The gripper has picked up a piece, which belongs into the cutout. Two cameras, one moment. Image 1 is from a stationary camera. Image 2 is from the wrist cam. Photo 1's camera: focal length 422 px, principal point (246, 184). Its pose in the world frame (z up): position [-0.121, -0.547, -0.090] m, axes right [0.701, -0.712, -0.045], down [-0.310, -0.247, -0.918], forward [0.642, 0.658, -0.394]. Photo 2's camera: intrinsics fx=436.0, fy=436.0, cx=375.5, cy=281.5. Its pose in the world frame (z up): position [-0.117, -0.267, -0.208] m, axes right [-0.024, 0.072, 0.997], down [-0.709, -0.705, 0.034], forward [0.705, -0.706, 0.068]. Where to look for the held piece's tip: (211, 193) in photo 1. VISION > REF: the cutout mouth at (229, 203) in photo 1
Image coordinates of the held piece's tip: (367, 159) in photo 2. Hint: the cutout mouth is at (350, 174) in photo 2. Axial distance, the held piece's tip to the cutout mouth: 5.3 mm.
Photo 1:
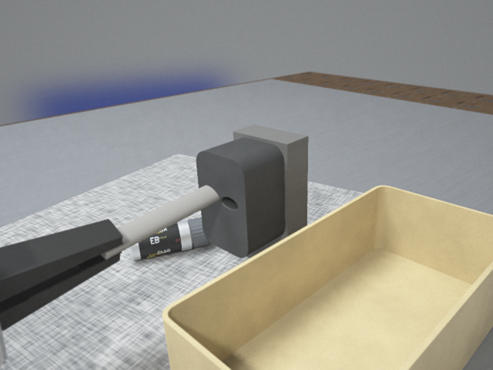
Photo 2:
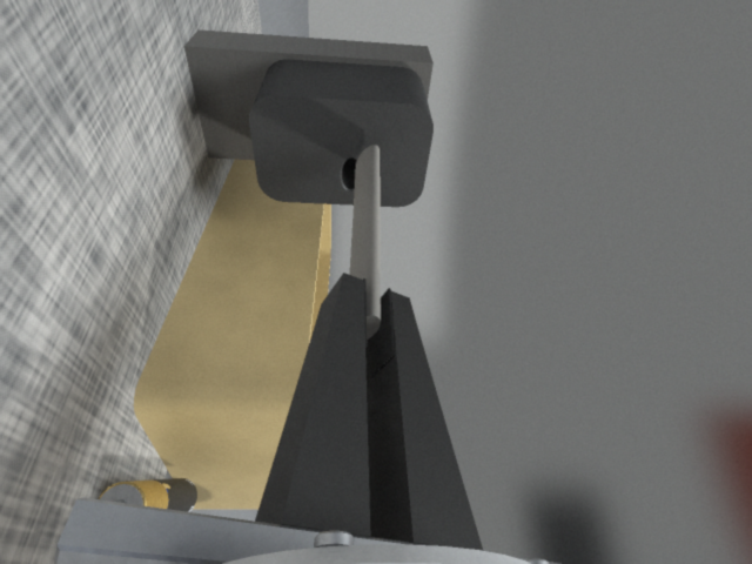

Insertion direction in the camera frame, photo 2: [-0.02, -0.71, 0.71]

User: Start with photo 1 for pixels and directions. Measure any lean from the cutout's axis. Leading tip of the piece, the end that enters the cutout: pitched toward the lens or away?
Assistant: Away

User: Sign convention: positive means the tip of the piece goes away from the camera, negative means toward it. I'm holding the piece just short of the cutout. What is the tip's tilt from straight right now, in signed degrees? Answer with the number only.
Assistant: 2
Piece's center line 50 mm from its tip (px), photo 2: (365, 248)

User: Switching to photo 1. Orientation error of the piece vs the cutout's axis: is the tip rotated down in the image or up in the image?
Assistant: Up

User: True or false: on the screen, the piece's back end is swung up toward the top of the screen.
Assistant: False
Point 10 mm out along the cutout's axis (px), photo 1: (217, 208)

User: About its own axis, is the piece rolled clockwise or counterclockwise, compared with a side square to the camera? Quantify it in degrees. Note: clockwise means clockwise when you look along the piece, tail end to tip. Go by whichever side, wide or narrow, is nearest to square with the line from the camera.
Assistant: Counterclockwise, 32°

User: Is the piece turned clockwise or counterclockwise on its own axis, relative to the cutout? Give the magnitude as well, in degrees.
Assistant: Clockwise, 26°
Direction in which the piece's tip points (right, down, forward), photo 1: [0.66, -0.34, 0.67]
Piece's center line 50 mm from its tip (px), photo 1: (148, 224)
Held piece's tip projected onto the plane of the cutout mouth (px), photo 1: (218, 190)

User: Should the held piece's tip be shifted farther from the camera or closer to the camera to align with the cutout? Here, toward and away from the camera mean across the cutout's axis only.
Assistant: Closer
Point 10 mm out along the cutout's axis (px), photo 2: (350, 188)
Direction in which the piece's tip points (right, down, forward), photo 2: [0.00, -0.74, 0.67]
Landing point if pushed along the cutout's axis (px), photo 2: (367, 153)
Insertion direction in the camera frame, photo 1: [0.70, -0.31, 0.64]

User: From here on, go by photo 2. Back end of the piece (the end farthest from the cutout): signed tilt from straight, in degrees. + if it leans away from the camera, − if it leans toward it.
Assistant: 3°

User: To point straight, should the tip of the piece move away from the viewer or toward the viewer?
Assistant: away
